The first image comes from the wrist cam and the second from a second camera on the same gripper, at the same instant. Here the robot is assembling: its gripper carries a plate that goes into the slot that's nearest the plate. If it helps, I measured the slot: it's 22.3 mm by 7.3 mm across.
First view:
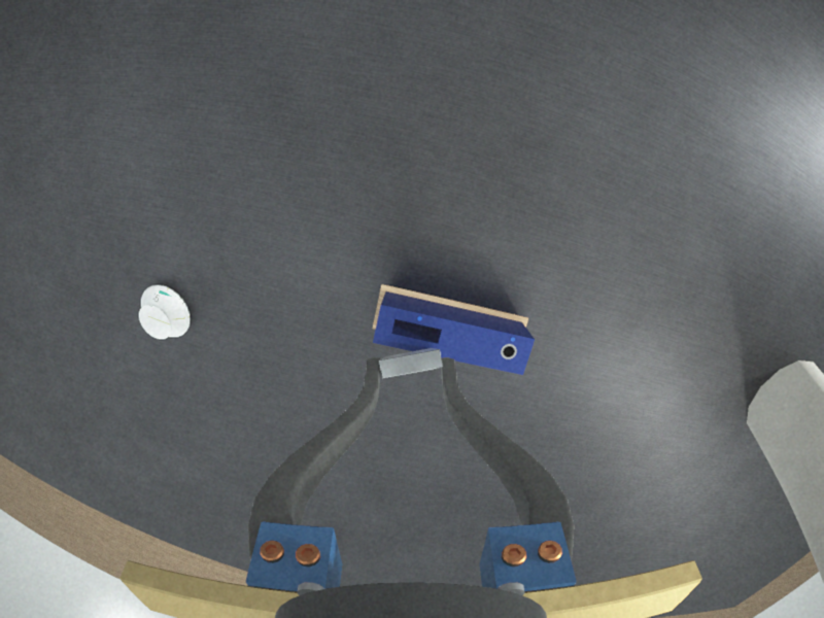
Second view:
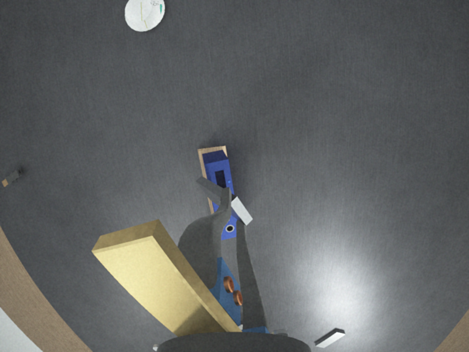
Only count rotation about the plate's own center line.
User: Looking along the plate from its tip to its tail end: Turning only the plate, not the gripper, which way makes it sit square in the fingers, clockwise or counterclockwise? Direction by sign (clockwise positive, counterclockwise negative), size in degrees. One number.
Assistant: -10

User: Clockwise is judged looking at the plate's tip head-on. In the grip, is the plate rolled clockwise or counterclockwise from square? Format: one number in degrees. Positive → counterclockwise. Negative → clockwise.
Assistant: -10

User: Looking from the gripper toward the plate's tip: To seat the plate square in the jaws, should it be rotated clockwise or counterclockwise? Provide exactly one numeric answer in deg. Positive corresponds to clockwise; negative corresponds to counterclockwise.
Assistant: 10

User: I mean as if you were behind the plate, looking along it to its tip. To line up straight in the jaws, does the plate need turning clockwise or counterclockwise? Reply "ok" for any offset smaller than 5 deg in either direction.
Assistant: Clockwise
